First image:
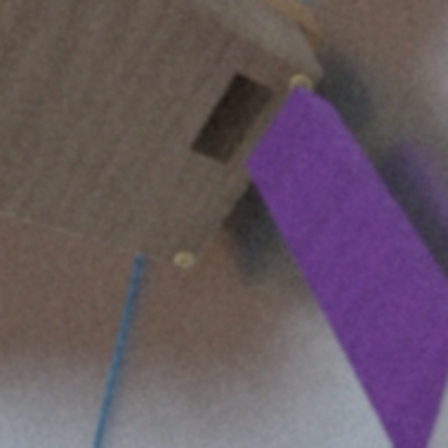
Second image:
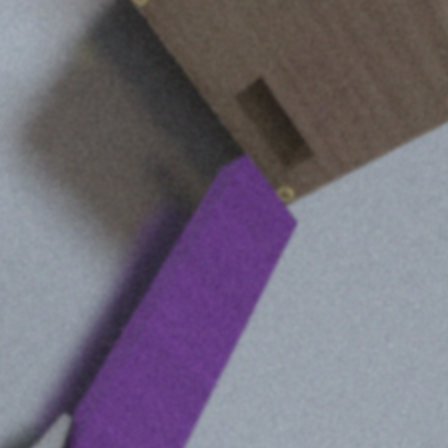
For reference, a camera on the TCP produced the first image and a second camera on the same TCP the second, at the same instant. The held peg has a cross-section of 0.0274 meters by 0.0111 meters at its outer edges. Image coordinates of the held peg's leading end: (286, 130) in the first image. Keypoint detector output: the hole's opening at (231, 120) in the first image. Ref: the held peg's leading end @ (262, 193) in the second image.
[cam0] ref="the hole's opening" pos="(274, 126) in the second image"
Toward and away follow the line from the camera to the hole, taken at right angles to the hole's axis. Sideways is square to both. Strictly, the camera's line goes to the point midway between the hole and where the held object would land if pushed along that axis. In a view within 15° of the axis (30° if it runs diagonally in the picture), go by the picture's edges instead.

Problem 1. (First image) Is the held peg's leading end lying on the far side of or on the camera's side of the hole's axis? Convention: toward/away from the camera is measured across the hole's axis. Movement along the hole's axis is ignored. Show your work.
The first image: tip at (286, 130), hole at (231, 120)
The second image: tip at (262, 193), hole at (274, 126)
Let g be the gap along the axis, d the offset away from the first image's camera, and s the offset to the right in the first image
s ≈ 13.1 mm
In the first image it looks 5.9 mm out along the axis: 0.54 g + 0.84 d - 0.04 s = 5.9
In the second image it looks 7.6 mm across the axis (right is positive): -0.89 d + 0.45 s = 7.6
Solving: g = 14.9 mm, d = -1.9 mm
=> Camera's side

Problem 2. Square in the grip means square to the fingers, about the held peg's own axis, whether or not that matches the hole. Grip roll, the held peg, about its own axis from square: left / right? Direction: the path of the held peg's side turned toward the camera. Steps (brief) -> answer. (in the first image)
Across its tip, its midline runs from (263, 164) to (310, 95)
Square in the fingers, that would run from (271, 167) to (301, 91)
So it's rolled about 12° right
=> Right

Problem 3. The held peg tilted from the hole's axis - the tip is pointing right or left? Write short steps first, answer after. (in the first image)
Tip at (286, 130)
50 mm back along its center line: (351, 241)
If it were straight, that would be at (335, 244)
The difference has a component of 16.0 px right
At about 4.07 px/mm, that's 16.0 / 4.07 = 3.9 mm
Its rear end leans asin(3.9 / 50) = 4° that way, so its tip points left
=> Left

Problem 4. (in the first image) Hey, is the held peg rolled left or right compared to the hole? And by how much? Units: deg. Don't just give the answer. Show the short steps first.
Across its tip, its midline runs from (263, 164) to (310, 95)
Matched to the hole, that would run from (264, 165) to (309, 94)
So it's rolled about 1° right
=> 1 degree right

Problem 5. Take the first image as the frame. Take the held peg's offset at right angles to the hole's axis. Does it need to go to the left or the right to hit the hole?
left

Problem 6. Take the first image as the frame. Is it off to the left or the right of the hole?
right
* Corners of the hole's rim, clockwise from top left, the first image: (236, 71), (275, 91), (227, 165), (188, 149)
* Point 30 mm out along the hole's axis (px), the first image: (254, 182)
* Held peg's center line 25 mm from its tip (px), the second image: (231, 248)
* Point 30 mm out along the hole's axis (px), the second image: (238, 184)
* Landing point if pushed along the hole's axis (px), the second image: (278, 165)
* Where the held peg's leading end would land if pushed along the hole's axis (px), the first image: (273, 102)
